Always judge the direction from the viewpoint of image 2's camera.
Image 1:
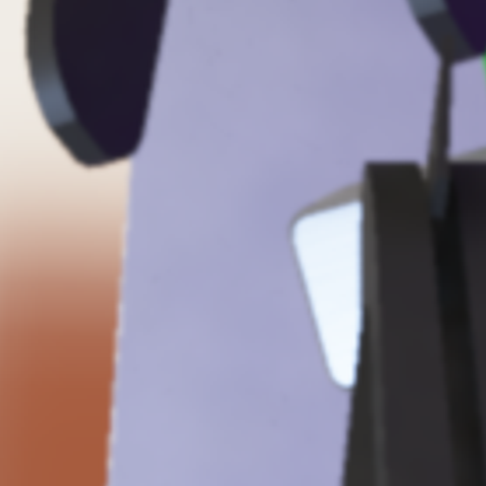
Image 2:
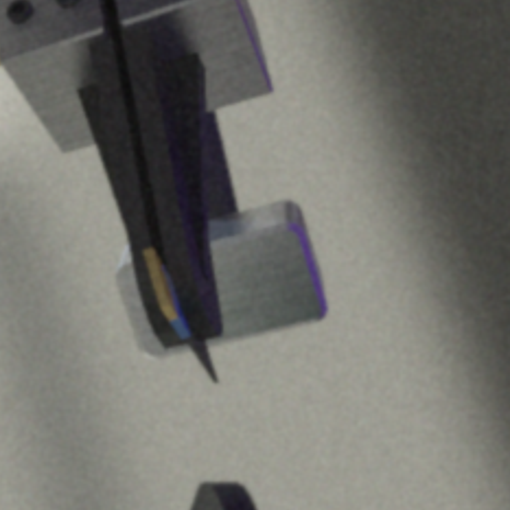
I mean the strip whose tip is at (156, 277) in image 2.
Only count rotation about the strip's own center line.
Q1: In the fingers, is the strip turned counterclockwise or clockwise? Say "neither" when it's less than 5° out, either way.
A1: Counterclockwise
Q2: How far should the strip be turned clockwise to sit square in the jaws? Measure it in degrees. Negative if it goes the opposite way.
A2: 7
